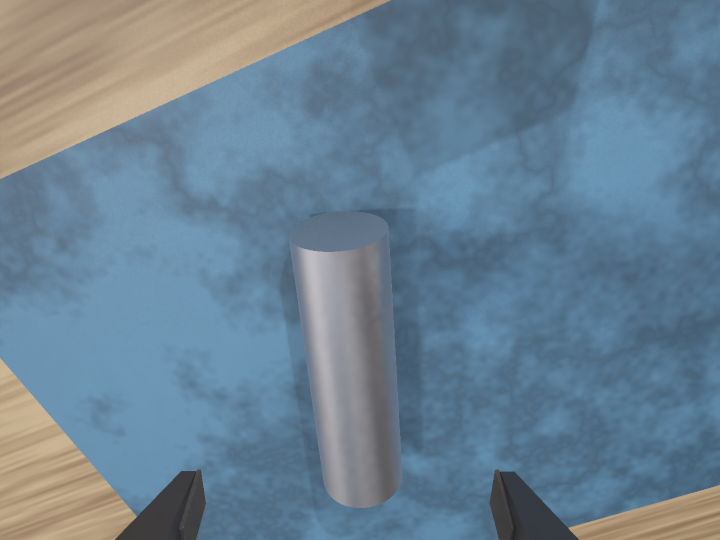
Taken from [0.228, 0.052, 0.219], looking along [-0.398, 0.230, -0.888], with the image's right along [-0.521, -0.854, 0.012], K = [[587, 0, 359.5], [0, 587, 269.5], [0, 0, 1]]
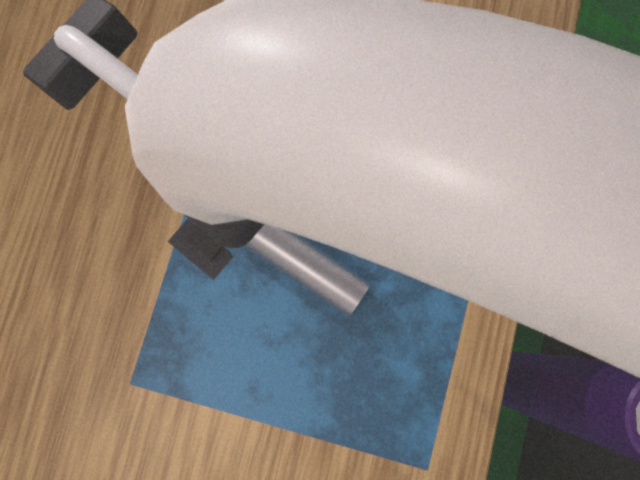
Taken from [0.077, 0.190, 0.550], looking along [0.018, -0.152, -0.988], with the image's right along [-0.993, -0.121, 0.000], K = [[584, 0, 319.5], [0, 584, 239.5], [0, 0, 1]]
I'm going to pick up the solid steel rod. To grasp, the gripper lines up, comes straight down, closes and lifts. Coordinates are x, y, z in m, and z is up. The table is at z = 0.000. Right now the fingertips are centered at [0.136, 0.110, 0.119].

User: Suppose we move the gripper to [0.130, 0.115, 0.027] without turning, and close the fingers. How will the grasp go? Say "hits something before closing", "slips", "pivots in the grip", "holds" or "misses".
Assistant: slips

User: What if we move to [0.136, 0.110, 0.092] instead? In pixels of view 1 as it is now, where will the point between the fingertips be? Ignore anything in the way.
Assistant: [348, 408]

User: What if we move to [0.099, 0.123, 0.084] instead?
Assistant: [375, 484]
